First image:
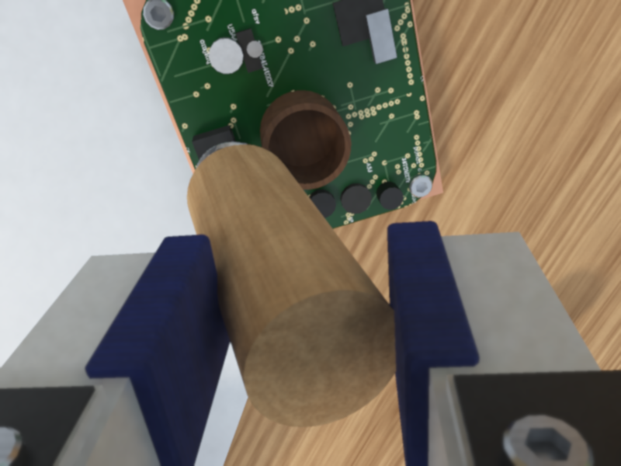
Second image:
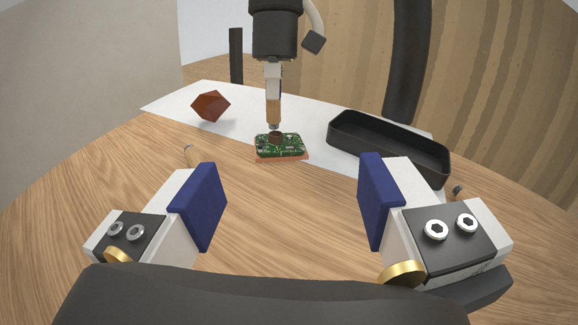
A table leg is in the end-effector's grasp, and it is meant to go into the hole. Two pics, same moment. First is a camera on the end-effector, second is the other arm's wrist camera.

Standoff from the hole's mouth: 1.5 mm
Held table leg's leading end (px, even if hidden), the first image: (230, 176)
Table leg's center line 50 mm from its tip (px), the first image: (296, 303)
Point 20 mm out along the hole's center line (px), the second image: (275, 119)
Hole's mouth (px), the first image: (307, 148)
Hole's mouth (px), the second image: (275, 133)
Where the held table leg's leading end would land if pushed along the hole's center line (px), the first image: (230, 173)
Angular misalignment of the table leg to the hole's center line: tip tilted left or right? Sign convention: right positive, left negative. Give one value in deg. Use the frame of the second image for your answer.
1.4
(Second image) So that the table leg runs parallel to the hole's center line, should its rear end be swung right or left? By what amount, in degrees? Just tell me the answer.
Right, 1.4°
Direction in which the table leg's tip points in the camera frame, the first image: [-0.31, -0.43, 0.85]
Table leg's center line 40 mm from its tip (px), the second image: (273, 102)
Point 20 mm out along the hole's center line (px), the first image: (319, 182)
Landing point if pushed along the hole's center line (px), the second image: (273, 128)
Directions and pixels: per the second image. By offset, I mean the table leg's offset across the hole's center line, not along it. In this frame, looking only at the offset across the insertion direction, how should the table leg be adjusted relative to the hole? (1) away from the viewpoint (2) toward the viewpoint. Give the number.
2
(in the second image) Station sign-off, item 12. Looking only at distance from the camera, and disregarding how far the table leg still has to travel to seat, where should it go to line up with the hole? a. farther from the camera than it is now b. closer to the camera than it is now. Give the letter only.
b
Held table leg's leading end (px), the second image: (273, 127)
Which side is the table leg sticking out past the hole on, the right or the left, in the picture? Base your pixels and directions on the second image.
left
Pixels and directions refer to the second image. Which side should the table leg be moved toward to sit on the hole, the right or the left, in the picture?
right
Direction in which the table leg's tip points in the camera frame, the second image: [-0.03, 0.73, 0.68]
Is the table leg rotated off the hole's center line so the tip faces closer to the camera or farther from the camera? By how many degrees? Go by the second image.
Farther, 10.7°
